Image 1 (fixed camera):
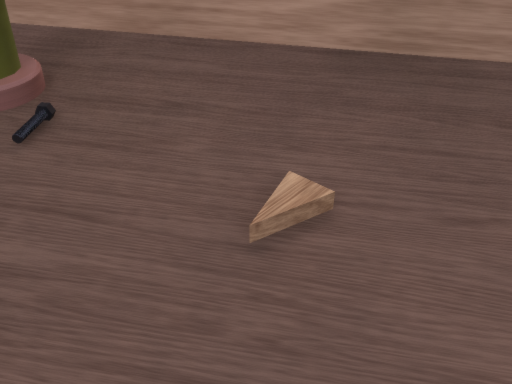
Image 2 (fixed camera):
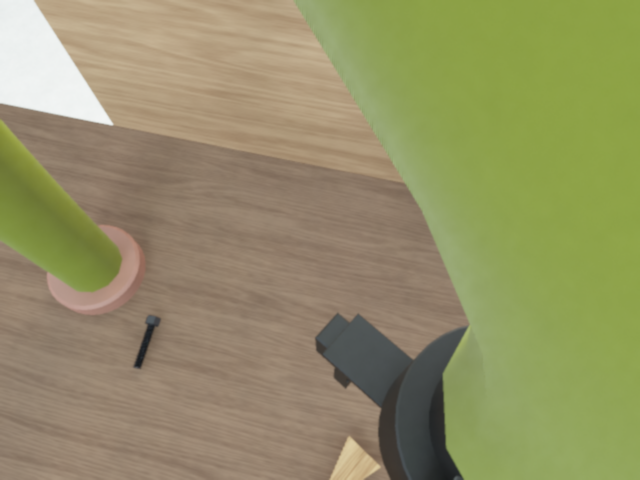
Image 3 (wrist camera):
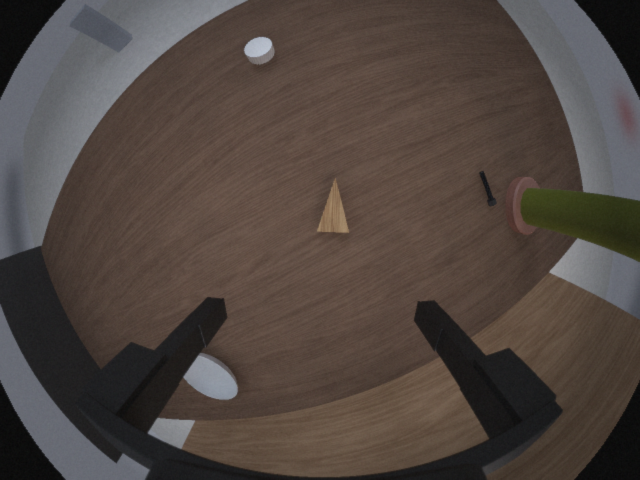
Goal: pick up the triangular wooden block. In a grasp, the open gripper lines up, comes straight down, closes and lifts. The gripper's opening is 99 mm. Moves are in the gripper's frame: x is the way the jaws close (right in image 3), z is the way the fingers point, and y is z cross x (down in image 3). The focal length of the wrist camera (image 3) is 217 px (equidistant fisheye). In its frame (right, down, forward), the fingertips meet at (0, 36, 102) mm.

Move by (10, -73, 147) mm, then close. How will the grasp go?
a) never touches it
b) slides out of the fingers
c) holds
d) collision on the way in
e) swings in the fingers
c
